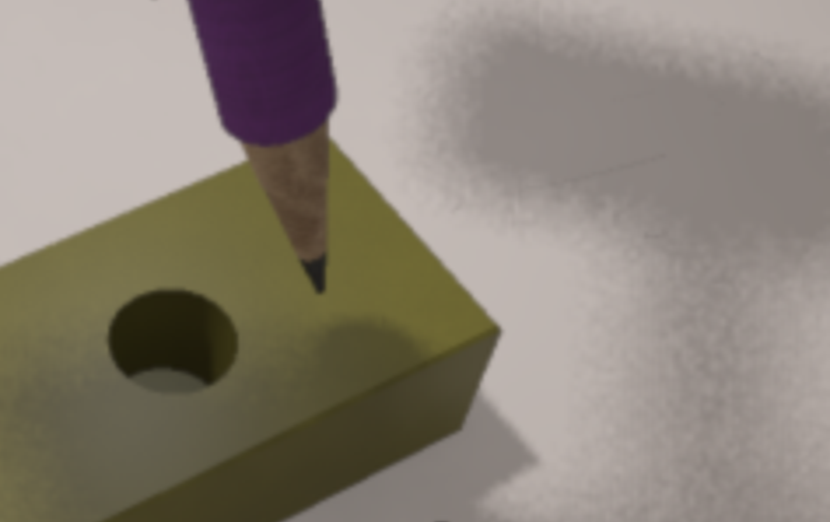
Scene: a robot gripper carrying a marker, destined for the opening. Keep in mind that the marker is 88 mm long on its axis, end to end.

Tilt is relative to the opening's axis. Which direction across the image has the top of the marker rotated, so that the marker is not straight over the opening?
Left
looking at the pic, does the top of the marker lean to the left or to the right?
left
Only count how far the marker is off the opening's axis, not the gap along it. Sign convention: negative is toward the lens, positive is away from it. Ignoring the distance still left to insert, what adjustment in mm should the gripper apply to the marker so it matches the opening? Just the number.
-8.5
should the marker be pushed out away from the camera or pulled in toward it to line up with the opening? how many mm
pulled in toward the camera, 8.5 mm
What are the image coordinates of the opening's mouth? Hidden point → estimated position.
(172, 340)
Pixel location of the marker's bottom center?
(320, 289)
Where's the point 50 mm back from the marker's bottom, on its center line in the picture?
(264, 43)
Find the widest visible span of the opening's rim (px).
131 px
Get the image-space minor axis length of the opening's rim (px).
105 px
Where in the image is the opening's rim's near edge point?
(162, 393)
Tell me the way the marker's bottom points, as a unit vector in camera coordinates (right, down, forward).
[0.27, 0.57, 0.78]
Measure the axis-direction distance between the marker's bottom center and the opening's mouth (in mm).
8.0 mm
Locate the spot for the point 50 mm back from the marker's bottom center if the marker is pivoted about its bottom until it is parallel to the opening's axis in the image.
(376, 49)
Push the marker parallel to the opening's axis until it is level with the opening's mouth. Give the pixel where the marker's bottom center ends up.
(313, 320)
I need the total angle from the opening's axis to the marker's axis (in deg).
16.9°
